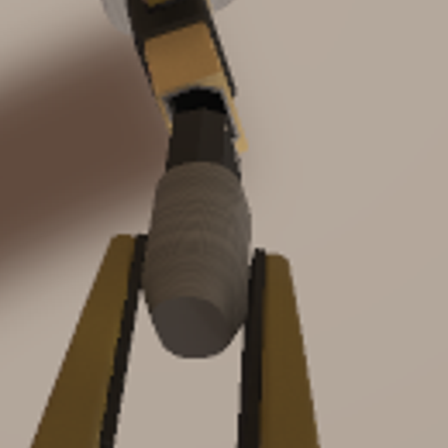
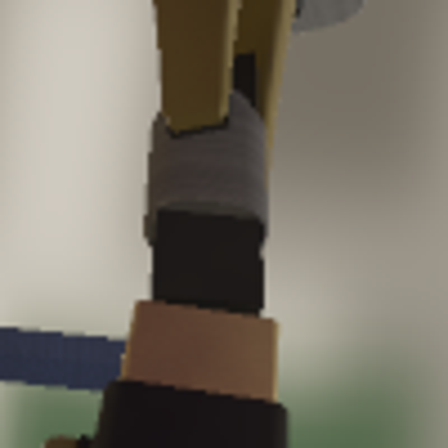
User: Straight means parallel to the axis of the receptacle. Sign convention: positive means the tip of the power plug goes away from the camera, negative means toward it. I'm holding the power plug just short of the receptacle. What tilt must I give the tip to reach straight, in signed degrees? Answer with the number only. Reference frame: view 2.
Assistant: -13

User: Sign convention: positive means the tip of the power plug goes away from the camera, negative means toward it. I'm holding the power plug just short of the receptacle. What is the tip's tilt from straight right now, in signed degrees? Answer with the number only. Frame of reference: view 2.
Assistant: 13

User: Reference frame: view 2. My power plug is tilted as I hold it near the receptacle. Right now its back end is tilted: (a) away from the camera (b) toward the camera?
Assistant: b

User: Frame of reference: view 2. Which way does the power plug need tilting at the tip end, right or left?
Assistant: Left

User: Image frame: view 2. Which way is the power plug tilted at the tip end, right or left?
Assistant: Right
